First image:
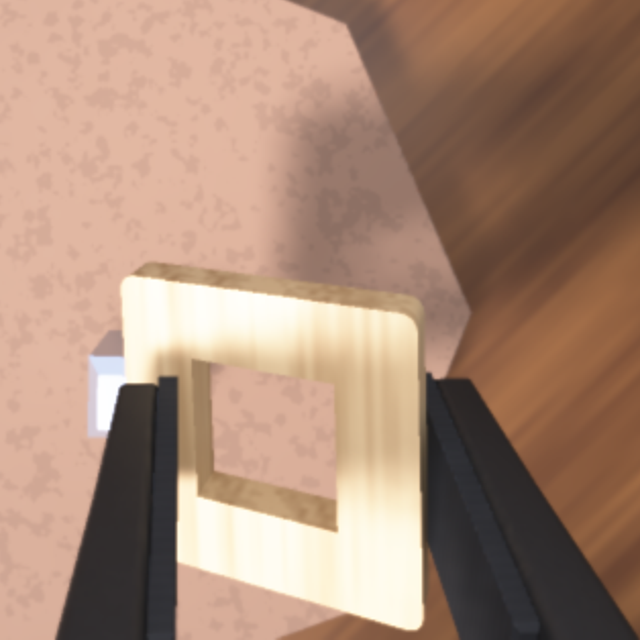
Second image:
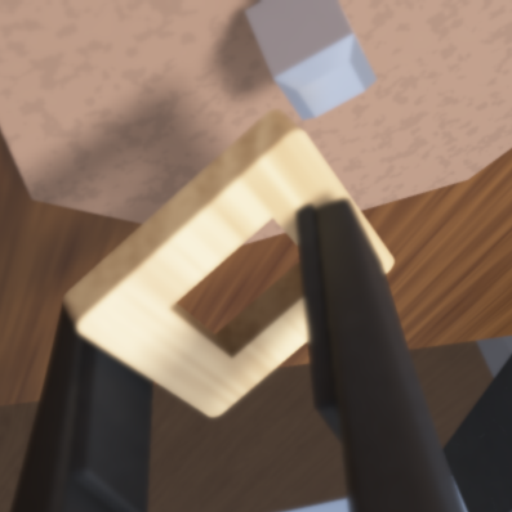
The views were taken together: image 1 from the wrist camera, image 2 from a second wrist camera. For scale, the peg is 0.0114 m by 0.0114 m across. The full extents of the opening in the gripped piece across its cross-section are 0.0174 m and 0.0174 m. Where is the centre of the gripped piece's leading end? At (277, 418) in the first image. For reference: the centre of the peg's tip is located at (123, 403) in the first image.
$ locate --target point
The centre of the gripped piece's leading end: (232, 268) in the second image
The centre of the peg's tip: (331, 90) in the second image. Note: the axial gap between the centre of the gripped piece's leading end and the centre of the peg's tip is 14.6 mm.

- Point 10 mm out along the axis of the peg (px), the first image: (106, 434)
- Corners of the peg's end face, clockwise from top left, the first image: (98, 375), (149, 377), (149, 431), (97, 429)
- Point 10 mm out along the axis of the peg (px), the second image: (359, 149)
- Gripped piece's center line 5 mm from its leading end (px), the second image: (250, 291)
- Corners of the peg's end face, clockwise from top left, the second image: (297, 90), (349, 61), (365, 90), (315, 117)
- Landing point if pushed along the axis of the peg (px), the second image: (202, 183)
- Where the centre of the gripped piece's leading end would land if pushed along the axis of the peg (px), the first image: (279, 374)

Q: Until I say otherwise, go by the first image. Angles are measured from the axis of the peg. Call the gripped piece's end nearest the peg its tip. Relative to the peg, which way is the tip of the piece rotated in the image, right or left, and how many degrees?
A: Right, 14 degrees

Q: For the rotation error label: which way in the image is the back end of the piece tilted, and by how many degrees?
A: Left, 14°

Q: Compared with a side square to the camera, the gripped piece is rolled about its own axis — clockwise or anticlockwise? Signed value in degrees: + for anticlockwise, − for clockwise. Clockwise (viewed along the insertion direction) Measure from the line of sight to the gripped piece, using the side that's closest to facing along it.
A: 29

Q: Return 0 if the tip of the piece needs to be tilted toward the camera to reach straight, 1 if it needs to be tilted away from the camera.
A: 1

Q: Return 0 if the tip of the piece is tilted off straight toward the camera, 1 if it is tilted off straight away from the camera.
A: 0

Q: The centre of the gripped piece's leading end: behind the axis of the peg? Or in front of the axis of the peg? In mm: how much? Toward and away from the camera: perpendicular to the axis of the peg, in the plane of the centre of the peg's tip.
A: In front, 11.5 mm

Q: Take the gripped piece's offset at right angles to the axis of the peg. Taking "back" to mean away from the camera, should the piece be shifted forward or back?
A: back

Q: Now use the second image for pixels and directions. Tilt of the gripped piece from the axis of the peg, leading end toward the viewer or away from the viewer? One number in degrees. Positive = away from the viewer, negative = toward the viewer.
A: 12

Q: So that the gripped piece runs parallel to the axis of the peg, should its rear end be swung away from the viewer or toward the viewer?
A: Away
